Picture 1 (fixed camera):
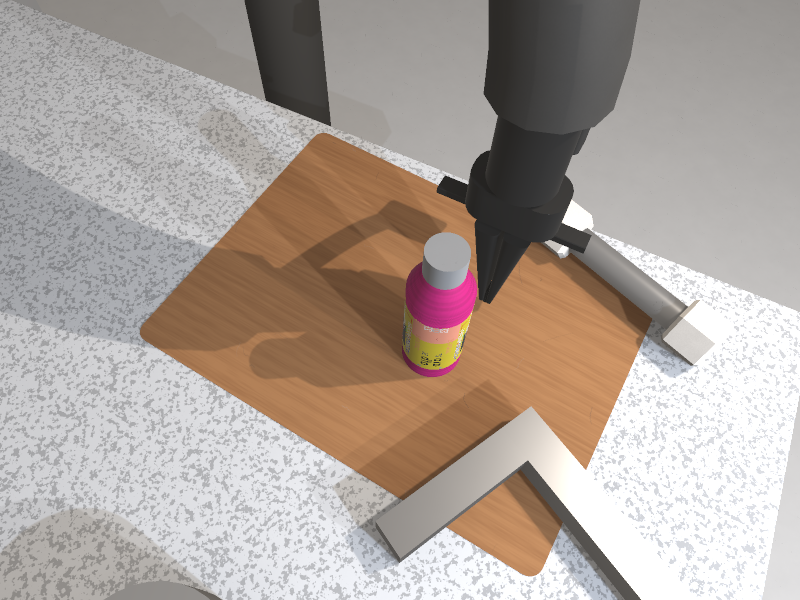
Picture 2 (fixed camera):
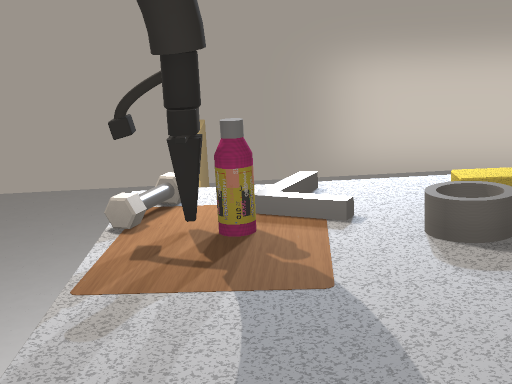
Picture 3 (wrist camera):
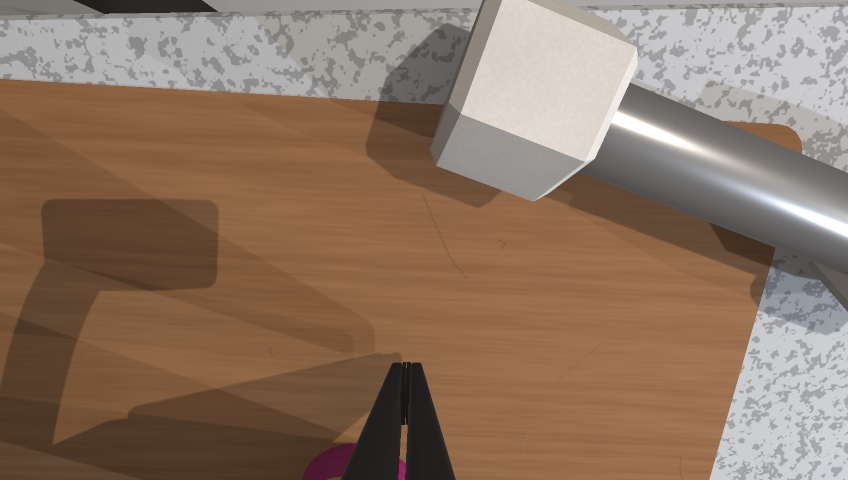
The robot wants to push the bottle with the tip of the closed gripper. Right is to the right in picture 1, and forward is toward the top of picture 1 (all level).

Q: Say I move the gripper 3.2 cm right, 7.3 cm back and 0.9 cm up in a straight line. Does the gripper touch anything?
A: No.
